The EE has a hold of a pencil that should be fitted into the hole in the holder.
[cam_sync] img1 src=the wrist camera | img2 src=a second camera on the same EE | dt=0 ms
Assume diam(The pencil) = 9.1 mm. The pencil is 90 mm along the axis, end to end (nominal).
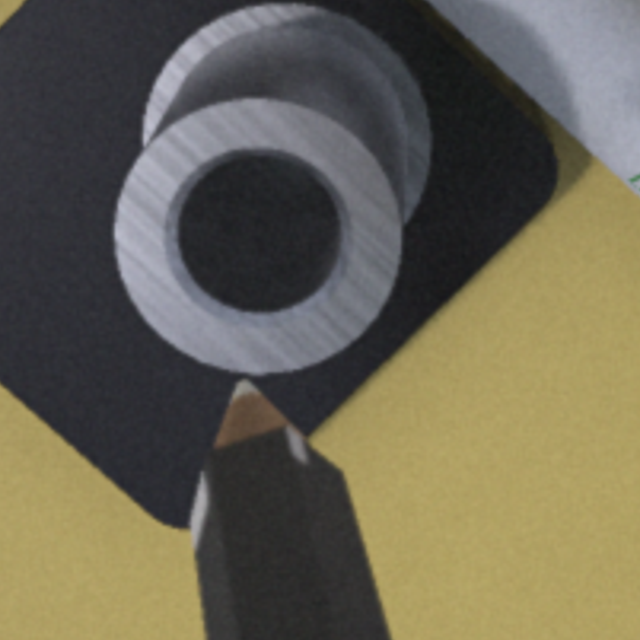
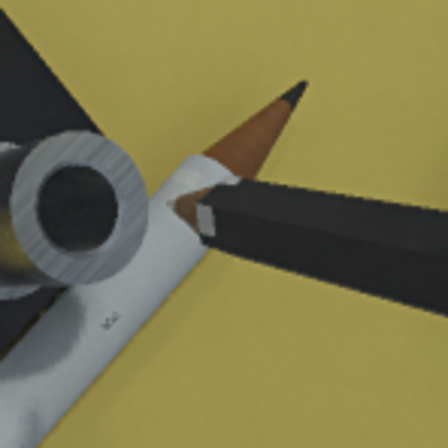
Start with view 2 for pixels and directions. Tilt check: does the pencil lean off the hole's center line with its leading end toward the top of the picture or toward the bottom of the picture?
up

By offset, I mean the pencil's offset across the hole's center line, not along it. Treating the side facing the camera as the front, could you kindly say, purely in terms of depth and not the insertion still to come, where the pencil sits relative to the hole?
In front of it

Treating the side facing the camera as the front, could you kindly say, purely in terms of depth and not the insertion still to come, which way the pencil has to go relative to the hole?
Toward the back

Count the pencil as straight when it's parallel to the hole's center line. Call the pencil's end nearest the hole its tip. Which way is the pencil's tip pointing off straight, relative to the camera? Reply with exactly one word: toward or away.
away

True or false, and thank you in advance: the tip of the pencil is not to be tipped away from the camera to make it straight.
True
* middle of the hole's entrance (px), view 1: (258, 238)
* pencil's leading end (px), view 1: (244, 387)
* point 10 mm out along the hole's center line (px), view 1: (246, 278)
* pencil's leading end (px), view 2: (170, 202)
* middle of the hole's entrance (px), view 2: (81, 208)
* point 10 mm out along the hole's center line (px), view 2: (114, 202)
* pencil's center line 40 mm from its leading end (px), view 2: (364, 246)
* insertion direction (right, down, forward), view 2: [-0.37, 0.00, 0.93]
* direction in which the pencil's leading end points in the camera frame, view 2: [-0.30, -0.18, 0.94]
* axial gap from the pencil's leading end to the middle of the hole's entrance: 27.5 mm
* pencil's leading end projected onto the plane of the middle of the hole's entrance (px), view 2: (70, 217)
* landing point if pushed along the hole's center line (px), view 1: (278, 259)

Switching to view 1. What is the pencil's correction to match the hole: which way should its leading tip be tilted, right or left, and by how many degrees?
Right, 11 degrees
